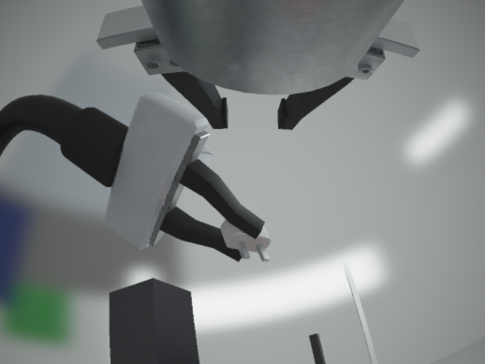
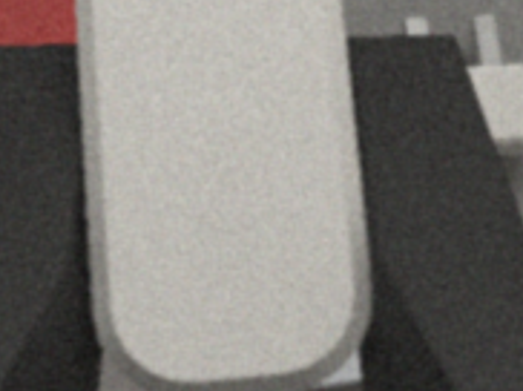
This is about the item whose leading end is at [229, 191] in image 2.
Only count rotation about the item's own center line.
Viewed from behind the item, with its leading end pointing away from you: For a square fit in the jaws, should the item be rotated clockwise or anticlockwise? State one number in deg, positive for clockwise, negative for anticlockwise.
3
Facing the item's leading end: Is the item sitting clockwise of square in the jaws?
yes
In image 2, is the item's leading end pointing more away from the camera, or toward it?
away
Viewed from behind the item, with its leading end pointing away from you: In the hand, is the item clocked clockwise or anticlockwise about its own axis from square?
anticlockwise
